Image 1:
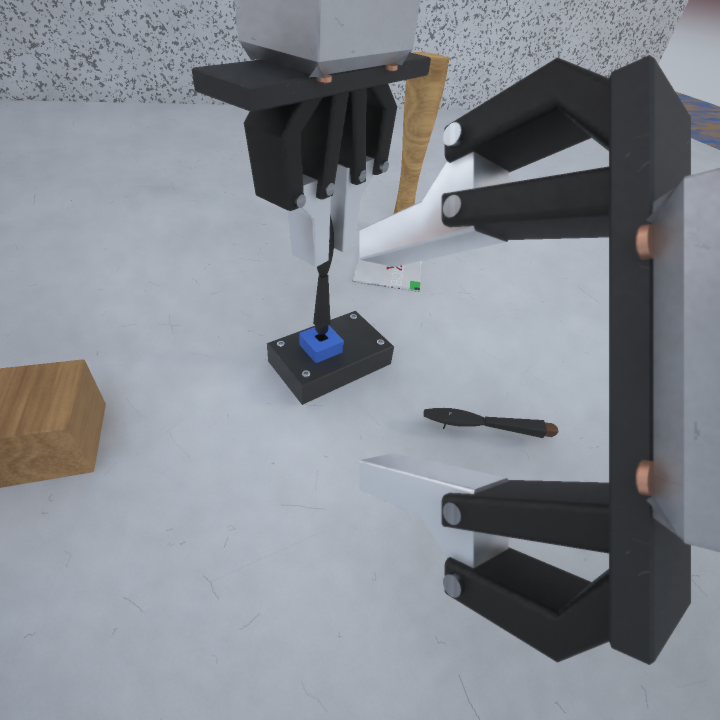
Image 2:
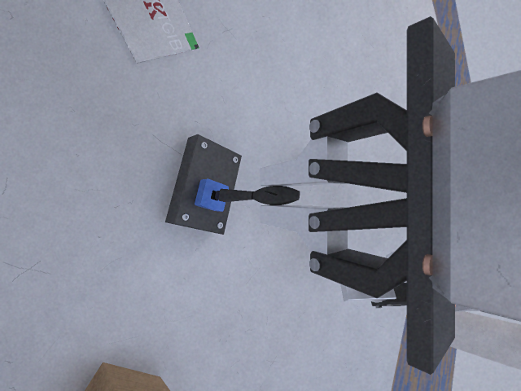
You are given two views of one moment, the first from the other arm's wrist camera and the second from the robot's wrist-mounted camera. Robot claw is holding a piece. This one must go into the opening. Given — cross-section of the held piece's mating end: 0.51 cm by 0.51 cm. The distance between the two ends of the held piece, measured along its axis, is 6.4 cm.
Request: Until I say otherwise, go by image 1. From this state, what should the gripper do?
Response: Turn the piece 4 degrees clockwise, as seen from its back end. Then guide it straight in.
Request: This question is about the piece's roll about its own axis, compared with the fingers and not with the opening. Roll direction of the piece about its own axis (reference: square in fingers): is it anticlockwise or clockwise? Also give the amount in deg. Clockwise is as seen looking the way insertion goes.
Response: Unclear from this view: somewhere between 17 degrees clockwise and 13 degrees anticlockwise. A closer look or another angle would help.
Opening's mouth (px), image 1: [321, 337]
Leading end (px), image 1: [321, 333]
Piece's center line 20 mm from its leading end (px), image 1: [322, 301]
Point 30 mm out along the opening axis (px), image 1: [323, 288]
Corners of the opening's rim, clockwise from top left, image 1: [313, 335], [323, 332], [329, 338], [319, 342]
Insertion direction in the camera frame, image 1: [-0.09, 0.72, 0.69]
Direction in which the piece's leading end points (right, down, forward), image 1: [-0.09, 0.72, 0.69]
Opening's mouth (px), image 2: [215, 195]
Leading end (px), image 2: [217, 195]
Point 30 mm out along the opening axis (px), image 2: [245, 195]
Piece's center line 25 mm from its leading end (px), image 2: [242, 195]
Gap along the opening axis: 2.6 mm
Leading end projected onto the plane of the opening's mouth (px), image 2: [215, 195]
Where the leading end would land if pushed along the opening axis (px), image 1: [321, 337]
